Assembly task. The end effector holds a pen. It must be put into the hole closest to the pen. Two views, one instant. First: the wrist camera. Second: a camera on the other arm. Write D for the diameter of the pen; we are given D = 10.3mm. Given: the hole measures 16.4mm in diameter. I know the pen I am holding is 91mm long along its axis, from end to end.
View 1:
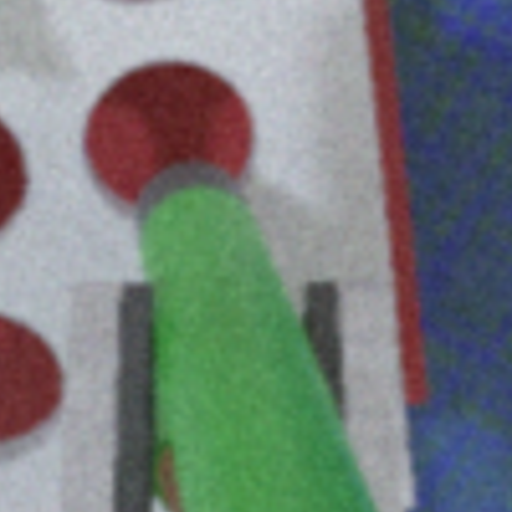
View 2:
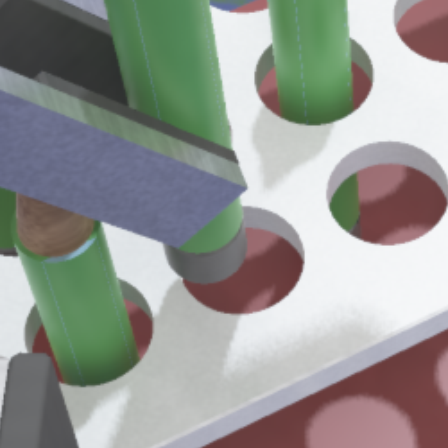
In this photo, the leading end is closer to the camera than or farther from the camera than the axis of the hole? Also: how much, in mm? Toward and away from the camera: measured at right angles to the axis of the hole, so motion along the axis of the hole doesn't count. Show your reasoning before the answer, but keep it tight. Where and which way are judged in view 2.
View 2: leading end at [206, 250], hole at [241, 259]
View 1: leading end at [191, 215], hole at [170, 145]
Let g be the gap along the axis, d the offset away from view 2's camera, and s the offset to the right in view 2
s ≈ -4.1 mm
In view 2 it looks 1.8 mm out along the axis: 0.52 g + 0.86 d + 0.01 s = 1.8
In view 1 it looks 1.5 mm across the axis (right is positive): -0.98 d + 0.22 s = 1.5
Solving: g = 7.6 mm, d = -2.5 mm
=> 2.5 mm closer

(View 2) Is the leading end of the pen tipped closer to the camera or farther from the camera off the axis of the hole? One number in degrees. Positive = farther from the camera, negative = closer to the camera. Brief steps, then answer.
If it were straight, the pen would be seen about 32° from end-on
It's seen about 28° from end-on
Its rear end leans 32 - 28 = 4° closer to the camera, so its leading end points farther from the camera
=> 4
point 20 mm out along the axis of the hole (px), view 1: [174, 205]
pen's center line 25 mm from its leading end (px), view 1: [220, 314]
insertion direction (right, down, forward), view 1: [-0.04, -0.31, 0.95]
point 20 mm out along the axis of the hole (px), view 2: [227, 174]
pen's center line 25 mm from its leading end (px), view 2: [186, 148]
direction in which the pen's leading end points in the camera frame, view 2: [-0.02, 0.43, 0.90]
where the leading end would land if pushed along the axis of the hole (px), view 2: [212, 281]
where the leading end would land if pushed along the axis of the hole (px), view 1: [189, 192]

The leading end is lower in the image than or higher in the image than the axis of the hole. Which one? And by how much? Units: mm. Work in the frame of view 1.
4.5 mm lower

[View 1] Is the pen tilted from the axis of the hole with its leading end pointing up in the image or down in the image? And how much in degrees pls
1° up

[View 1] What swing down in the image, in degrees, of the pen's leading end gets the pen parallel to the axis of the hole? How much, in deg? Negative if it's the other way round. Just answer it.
1
